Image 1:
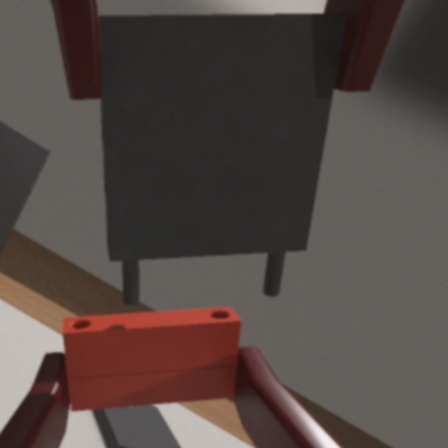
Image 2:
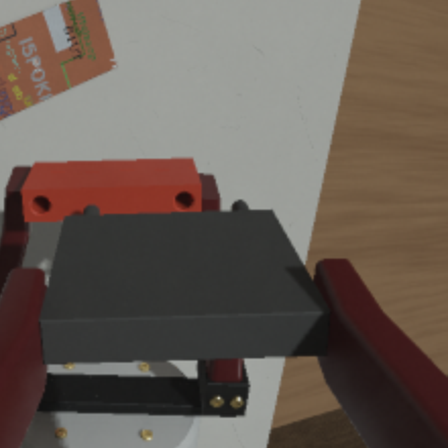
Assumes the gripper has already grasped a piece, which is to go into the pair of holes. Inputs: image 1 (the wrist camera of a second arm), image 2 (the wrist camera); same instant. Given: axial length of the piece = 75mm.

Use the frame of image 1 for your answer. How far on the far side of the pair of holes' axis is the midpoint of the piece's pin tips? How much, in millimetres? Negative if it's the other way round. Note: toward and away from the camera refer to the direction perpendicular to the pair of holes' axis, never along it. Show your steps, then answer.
Image 1: leading end at (202, 298), pair of holes at (150, 319)
Image 2: leading end at (165, 209), pair of holes at (112, 203)
Let g be the gap along the axis, d the offset away from image 1's camera, and s the offset to the right in image 1
s ≈ 16.6 mm
In image 1 it looks 6.6 mm out along the axis: 0.9 g + 0.43 d - 0.03 s = 6.6
In image 2 it looks 0.6 mm out along the axis: 0.34 g - 0.93 d + 0.09 s = 0.6
Solving: g = 6.3 mm, d = 3.3 mm
Answer: 3.3

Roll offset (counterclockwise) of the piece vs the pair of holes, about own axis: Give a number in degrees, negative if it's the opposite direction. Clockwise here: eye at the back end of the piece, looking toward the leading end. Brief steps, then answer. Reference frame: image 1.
Across its leading end, its midline runs from (123, 303) to (278, 293)
Matched to the pair of holes, that would run from (123, 303) to (278, 293)
So it's rolled about 0°
Answer: 0
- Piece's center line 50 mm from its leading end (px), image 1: (212, 129)
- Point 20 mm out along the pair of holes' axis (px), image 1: (150, 260)
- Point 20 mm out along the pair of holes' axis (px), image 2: (110, 226)
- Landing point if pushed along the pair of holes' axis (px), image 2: (164, 202)
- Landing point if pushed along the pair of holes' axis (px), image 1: (201, 316)
